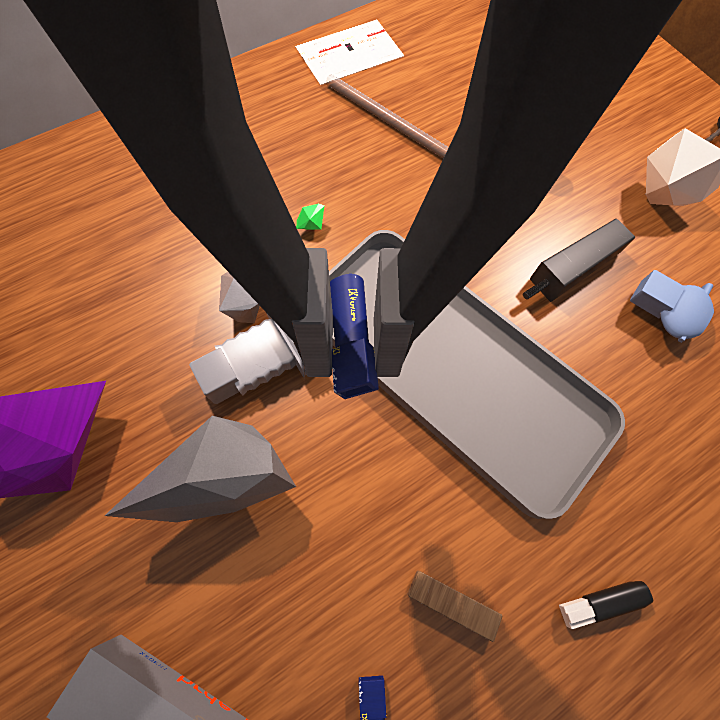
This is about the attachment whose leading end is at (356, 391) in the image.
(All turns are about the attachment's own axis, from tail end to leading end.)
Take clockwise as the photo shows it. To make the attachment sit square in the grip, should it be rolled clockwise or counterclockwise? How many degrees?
clockwise, 27.6°

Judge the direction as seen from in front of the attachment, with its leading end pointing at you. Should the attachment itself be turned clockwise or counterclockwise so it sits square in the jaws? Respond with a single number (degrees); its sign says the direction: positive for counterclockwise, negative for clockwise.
-27.6
